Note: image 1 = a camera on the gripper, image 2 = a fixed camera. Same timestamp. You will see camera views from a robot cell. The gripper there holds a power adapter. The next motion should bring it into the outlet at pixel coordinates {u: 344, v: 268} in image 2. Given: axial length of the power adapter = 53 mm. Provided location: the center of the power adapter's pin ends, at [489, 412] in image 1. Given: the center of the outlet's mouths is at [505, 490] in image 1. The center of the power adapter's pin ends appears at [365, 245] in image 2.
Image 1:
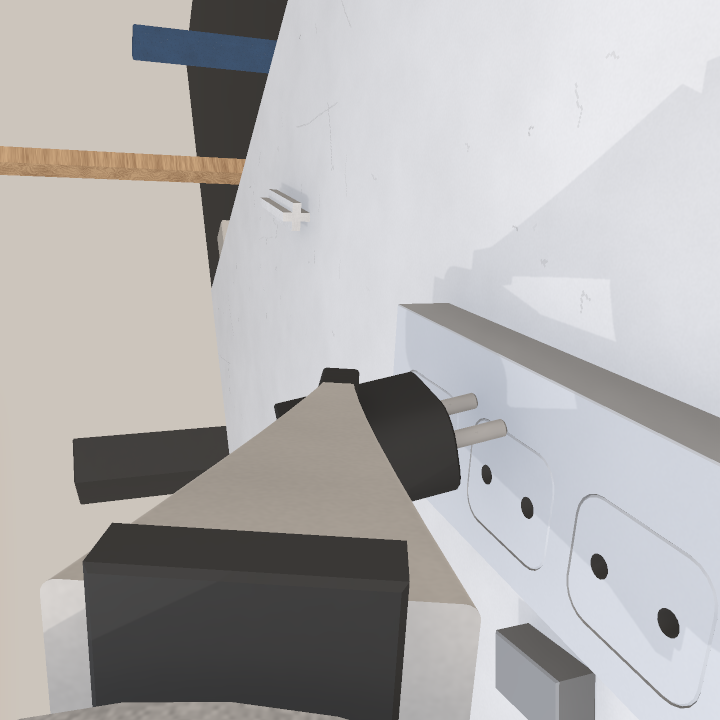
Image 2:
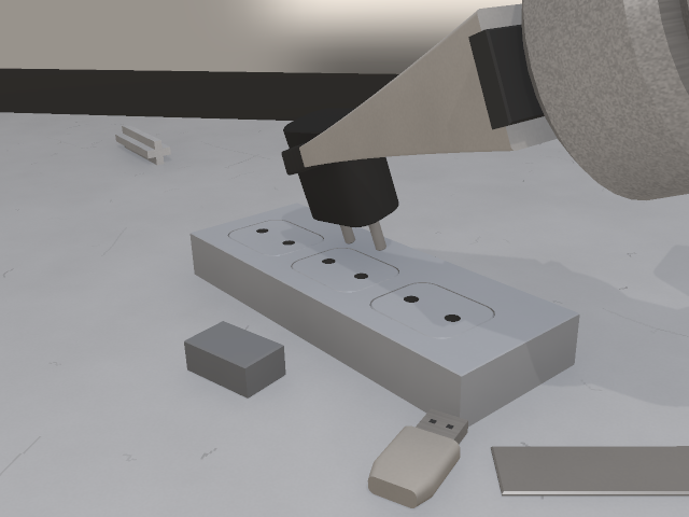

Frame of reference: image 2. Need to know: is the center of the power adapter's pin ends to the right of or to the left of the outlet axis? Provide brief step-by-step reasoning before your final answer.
Leading end at [365, 245], outlet at [344, 268]
Gap along the axis ≈ 1.9 mm
Pushed straight in, it lands at [365, 249]
Its miss has a component of 21.6 px to the right
Scale that way ≈ 2.58 px/mm
Offset = 21.6 / 2.58 = 8.4 mm
Final answer: Right
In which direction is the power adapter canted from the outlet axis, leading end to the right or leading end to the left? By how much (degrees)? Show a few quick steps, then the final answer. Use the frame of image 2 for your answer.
Leading end at [365, 245]
50 mm back along its center line: [328, 126]
If it were straight, that would be at [363, 120]
The difference has a component of 35.3 px to the left
At about 2.7 px/mm, that's 35.3 / 2.7 = 13.1 mm
Its tail end leans asin(13.1 / 50) = 15° that way, so its leading end points to the right
Final answer: Right, 15°
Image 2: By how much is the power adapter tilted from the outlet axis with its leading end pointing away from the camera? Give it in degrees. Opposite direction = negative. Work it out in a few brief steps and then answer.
If it were straight, the power adapter would be seen about 68° from end-on
It's seen about 67° from end-on
Its tail end leans 68 - 67 = 1° nearer to the camera, so its leading end points further from the camera
Final answer: 1
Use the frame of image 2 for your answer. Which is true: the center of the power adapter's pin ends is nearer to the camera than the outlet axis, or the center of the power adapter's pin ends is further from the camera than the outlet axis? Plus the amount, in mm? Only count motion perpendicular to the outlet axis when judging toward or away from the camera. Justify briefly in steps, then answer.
Image 2: leading end at [365, 245], outlet at [344, 268]
Image 1: leading end at [489, 412], outlet at [505, 490]
Let g be the gap along the axis, d the offset away from image 2's camera, and s the offset to the right in image 2
s ≈ 8.3 mm
In image 2 it looks 9.0 mm out along the axis: 0.92 g + 0.4 d - 0.01 s = 9.0
In image 1 it looks -19.9 mm across the axis (down is positive): -0.94 d - 0.34 s = -19.9
Solving: g = 2.0 mm, d = 18.2 mm
Final answer: Further, 18.2 mm
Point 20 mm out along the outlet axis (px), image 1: [435, 500]
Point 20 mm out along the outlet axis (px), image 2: [343, 218]
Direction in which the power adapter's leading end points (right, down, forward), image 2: [0.29, 0.87, 0.41]
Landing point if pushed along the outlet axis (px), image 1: [495, 412]
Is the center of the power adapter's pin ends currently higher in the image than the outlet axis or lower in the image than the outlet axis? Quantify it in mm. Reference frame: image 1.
Higher, 19.9 mm
